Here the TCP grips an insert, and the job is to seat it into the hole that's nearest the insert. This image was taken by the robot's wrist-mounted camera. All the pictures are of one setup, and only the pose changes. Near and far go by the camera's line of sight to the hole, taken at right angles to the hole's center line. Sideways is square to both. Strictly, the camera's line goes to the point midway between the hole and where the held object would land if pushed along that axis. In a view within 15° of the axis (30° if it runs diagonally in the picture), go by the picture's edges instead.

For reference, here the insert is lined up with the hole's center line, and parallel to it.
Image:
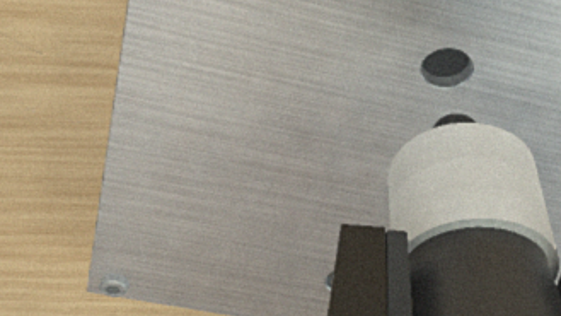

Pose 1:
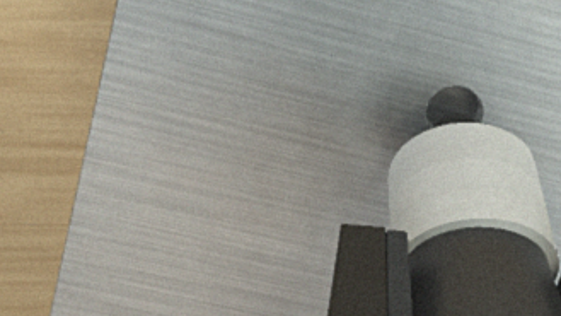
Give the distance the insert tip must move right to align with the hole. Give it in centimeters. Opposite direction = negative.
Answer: 0.07
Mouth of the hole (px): (454, 113)
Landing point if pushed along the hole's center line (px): (453, 124)

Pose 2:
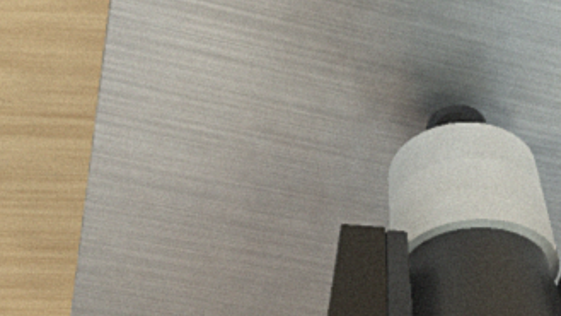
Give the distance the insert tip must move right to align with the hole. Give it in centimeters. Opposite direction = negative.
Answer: 0.02
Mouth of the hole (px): (456, 126)
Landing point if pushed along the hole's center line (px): (455, 127)

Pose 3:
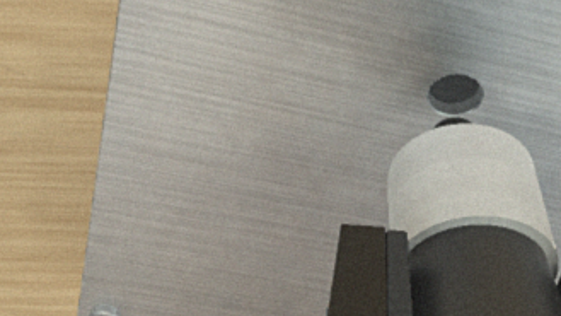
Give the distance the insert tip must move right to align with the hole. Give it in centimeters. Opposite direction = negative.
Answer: 0.10
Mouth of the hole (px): (455, 95)
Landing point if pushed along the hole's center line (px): (450, 105)

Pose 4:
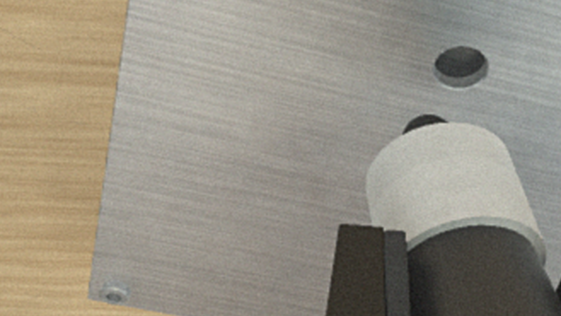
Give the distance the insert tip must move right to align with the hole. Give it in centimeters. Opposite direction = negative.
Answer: 0.62
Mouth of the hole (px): (460, 68)
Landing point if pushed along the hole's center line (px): (422, 86)

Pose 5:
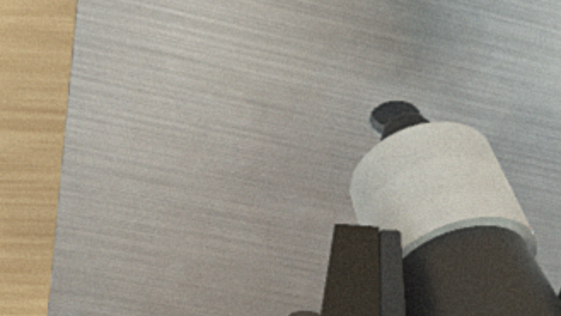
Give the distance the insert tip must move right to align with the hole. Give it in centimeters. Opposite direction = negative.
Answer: -0.12
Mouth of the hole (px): (395, 120)
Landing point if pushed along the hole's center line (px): (401, 86)

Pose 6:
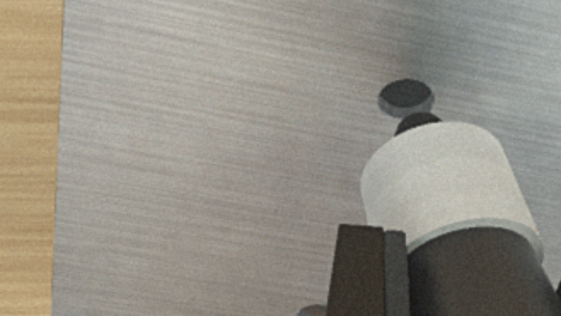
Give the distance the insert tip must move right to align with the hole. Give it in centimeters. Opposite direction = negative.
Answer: -0.15
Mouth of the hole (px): (406, 100)
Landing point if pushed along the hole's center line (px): (415, 101)

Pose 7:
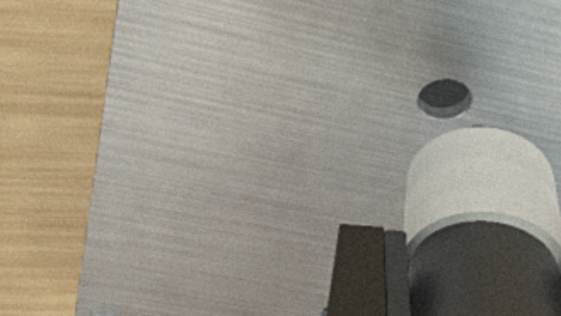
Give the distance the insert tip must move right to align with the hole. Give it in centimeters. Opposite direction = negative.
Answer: -0.39
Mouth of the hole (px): (444, 100)
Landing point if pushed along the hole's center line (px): (471, 107)
